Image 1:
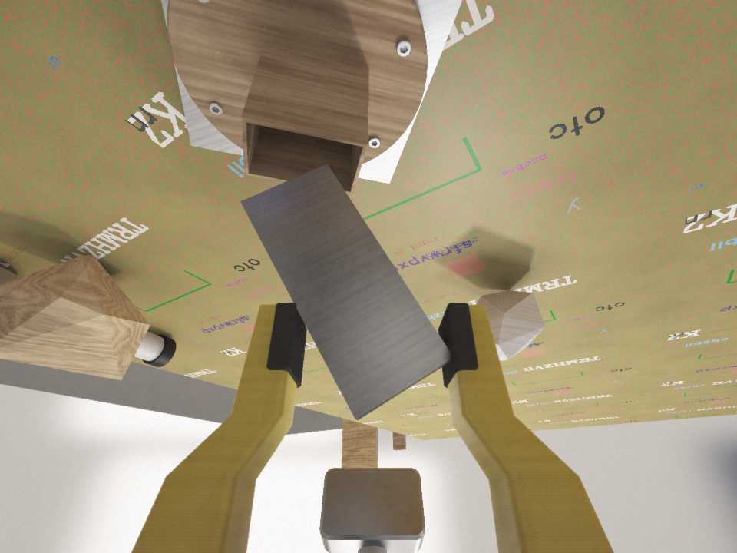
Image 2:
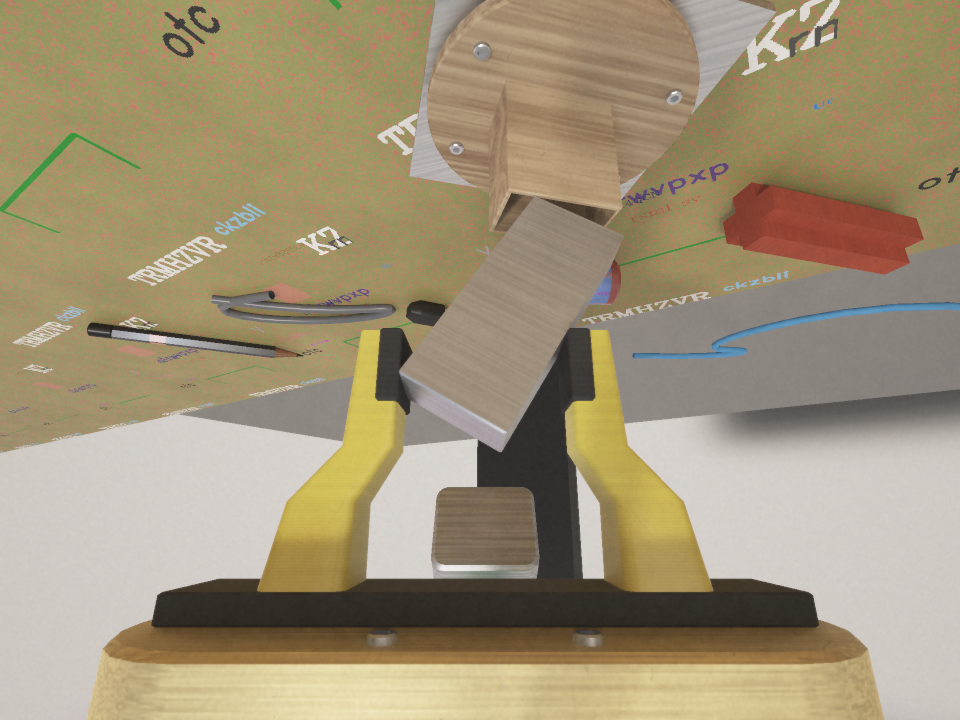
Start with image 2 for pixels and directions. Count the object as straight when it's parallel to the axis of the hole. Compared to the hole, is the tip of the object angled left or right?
Right.
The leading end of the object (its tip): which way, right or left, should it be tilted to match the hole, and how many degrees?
Left, 27.7°
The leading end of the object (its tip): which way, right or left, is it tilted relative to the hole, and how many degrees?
Right, 27.7°
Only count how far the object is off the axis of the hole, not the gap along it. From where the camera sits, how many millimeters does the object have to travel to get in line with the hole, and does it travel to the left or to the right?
6.0 mm, to the left
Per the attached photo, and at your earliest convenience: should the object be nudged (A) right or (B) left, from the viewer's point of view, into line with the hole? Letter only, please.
B
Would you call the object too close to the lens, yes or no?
Yes
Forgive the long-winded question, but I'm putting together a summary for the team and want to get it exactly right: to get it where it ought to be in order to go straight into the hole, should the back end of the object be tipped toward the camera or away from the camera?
Away
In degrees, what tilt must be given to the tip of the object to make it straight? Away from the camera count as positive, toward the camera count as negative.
-17.6°
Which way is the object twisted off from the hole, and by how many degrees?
Counterclockwise, 14.3°
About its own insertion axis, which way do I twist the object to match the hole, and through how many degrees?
Clockwise, through 14.3 degrees.
